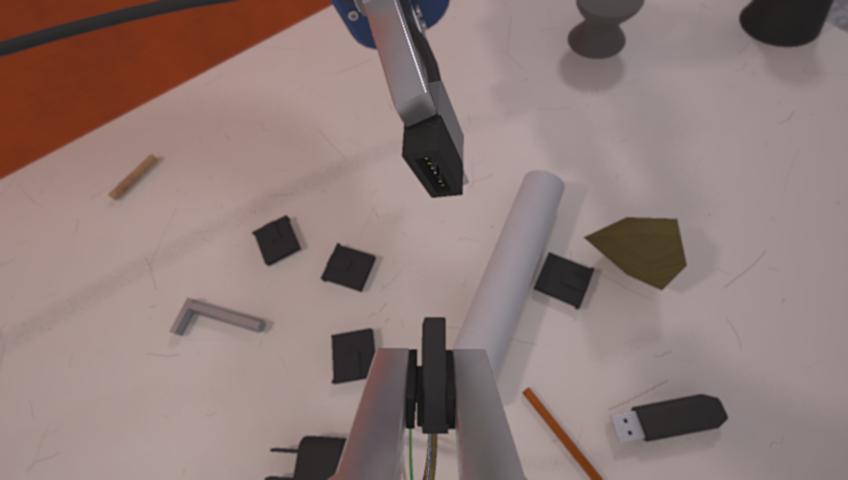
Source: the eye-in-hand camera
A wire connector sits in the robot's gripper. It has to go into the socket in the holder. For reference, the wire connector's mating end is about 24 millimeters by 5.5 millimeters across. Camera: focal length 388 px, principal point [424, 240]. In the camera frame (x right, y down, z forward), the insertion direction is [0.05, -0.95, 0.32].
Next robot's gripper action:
Tilt the wire connector's tail end 2 deg left, pivoting on its leading end. Roll it 20 deg counterclockwise, as seen from its tail end. Shift the wire connector 1.0 mm left. Then push it straight in.

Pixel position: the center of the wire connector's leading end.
[432, 320]

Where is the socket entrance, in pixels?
[435, 176]

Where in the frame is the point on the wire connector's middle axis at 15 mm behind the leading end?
[432, 377]

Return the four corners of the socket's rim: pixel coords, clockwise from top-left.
[413, 158], [432, 156], [453, 192], [437, 193]

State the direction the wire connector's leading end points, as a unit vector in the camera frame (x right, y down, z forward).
[0.01, -0.96, 0.29]

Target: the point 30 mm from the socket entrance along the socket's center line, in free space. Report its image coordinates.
[431, 267]

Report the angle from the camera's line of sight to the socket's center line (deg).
62

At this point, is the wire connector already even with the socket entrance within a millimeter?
no

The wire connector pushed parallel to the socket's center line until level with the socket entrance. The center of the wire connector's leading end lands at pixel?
[438, 177]
